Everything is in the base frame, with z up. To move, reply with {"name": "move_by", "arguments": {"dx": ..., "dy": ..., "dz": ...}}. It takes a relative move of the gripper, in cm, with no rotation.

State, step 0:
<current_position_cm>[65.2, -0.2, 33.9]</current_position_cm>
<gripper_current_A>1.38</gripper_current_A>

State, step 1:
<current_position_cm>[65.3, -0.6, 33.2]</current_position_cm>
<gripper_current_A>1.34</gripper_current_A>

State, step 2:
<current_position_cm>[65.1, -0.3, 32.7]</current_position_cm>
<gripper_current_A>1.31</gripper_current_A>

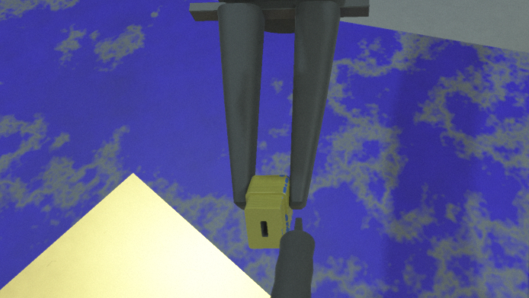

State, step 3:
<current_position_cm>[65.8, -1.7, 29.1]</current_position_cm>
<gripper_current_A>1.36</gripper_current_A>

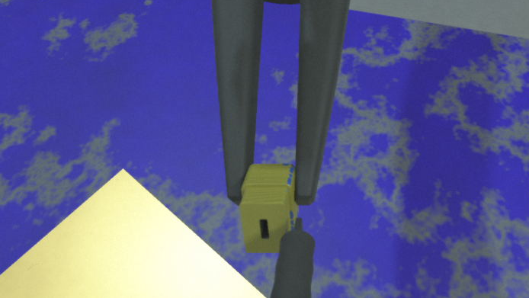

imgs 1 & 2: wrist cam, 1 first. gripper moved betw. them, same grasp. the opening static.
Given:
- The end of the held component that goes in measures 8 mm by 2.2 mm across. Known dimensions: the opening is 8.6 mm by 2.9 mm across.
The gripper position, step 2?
[65.1, -0.3, 32.7]
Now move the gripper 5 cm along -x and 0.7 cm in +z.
{"name": "move_by", "arguments": {"dx": -5.0, "dy": 0.0, "dz": 0.7}}
